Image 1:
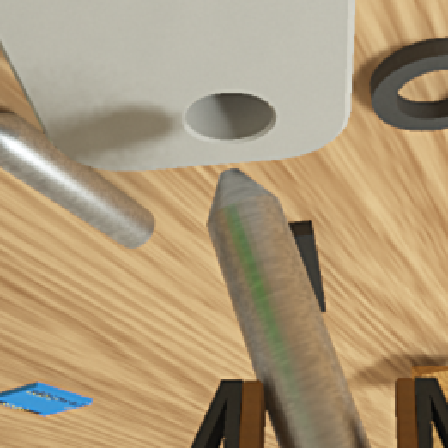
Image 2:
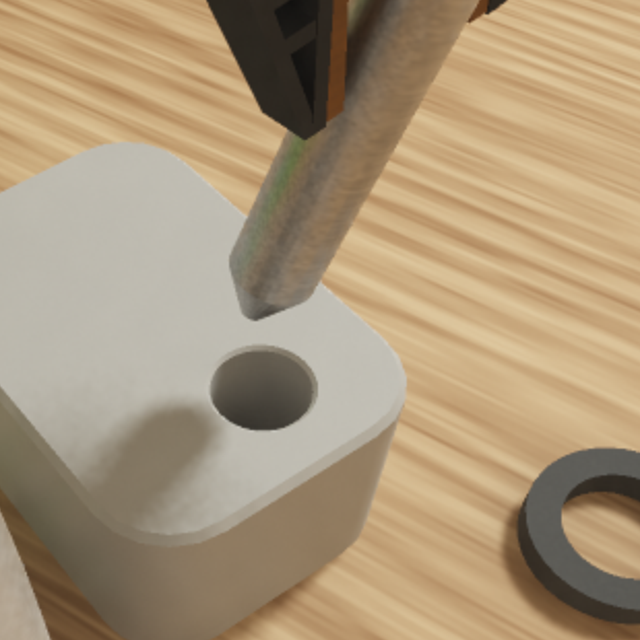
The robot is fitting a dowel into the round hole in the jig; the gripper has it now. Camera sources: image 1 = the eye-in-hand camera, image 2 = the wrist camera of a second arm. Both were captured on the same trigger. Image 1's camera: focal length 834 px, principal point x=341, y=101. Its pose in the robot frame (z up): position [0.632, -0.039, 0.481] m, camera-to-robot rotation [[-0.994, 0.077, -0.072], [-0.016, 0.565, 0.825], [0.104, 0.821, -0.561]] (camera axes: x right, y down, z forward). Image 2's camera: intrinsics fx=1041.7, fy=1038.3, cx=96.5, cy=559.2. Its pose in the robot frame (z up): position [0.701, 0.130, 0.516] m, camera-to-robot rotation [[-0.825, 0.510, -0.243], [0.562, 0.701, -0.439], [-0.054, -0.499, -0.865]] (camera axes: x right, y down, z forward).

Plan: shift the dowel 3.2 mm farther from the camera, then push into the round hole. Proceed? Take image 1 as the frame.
No. Tilt the dowel's back end 15.9 deg left and 6.7 deg closer to the camera, pivoting on its leading end. Then make that move, and push it straight in.

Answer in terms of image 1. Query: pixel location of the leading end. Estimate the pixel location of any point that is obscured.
x=229, y=172

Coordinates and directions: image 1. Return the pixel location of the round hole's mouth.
x=229, y=119

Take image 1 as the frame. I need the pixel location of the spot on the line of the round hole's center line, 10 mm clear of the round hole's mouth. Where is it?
x=231, y=176

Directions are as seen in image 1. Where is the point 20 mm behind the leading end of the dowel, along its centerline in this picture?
x=275, y=305

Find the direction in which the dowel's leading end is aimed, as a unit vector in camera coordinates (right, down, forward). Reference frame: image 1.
[-0.36, -0.84, 0.41]

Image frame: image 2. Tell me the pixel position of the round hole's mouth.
x=261, y=387

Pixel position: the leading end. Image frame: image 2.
x=251, y=311

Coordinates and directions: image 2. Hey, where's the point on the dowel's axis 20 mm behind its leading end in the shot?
x=321, y=176

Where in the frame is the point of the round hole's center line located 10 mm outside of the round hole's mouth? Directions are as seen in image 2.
x=268, y=334

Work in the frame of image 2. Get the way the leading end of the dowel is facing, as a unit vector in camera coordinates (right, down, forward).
[-0.24, 0.52, 0.82]

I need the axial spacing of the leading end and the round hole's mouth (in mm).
11.1

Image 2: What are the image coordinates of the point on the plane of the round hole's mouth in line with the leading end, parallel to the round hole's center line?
x=245, y=372

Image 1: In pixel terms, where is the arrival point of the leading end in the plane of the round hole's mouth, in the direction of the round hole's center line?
x=227, y=107

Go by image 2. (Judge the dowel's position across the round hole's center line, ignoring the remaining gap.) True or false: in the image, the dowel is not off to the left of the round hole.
False

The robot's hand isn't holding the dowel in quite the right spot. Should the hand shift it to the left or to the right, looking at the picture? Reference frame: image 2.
It should shift it to the right.
